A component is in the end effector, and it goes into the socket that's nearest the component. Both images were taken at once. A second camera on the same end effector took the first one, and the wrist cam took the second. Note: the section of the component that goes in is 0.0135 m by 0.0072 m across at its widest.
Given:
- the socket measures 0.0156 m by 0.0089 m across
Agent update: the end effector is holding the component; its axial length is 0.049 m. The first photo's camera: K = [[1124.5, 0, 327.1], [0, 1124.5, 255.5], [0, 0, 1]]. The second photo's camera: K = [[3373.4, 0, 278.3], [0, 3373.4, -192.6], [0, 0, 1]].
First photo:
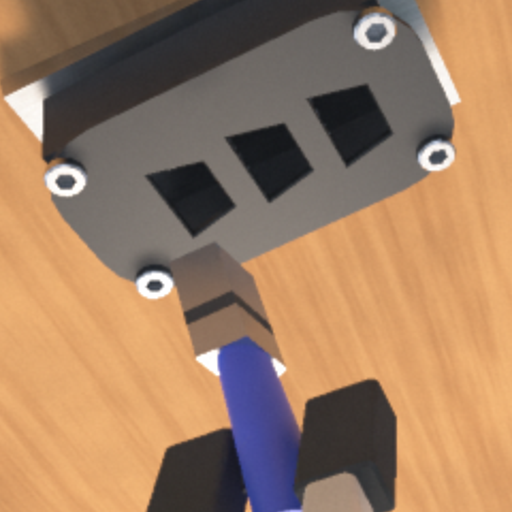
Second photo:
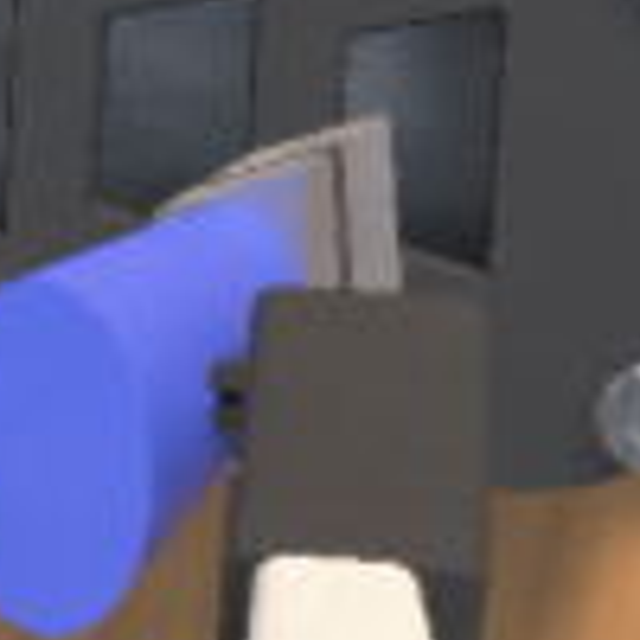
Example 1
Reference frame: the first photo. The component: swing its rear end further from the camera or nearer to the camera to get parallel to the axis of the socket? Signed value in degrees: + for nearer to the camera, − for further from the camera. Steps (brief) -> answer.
If it were straight, the component would be seen about 45° from end-on
It's seen about 44° from end-on
Its rear end leans 45 - 44 = 1° nearer to the camera, so its tip points further from the camera
Answer: -1
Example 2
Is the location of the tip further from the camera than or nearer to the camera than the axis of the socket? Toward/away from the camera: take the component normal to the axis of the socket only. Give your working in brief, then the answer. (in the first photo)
Tip at [214, 270], socket at [195, 196]
Gap along the axis ≈ 20.7 mm
Pushed straight in, it lands at [201, 181]
Its miss has a component of 13.0 px nearer to the camera
Scale that way ≈ 4.67 px/mm
Offset = 13.0 / 4.67 = 2.8 mm
Answer: nearer
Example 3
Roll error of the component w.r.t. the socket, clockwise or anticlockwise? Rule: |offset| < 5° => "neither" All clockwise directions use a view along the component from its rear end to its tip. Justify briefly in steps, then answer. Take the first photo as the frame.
Across its tip, its midline runs from [196, 283] to [233, 257]
Matched to the socket, that would run from [194, 281] to [234, 259]
So it's rolled about 8° anticlockwise
Answer: anticlockwise
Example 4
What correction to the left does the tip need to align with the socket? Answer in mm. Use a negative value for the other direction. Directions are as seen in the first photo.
1.4
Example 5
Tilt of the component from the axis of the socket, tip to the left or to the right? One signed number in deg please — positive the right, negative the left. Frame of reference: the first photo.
-6
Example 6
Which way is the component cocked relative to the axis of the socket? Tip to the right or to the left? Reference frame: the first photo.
left
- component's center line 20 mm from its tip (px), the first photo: [245, 366]
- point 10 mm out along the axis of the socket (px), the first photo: [200, 237]
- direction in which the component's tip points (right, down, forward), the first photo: [-0.28, -0.65, 0.71]
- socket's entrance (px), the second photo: [415, 137]
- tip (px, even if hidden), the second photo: [332, 240]
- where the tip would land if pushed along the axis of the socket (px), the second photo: [374, 168]
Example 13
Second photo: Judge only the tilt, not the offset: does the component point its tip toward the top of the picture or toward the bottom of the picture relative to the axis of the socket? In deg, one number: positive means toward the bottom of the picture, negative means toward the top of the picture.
1
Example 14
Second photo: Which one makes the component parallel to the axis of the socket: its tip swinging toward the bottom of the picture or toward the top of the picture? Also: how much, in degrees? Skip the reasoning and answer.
1° up
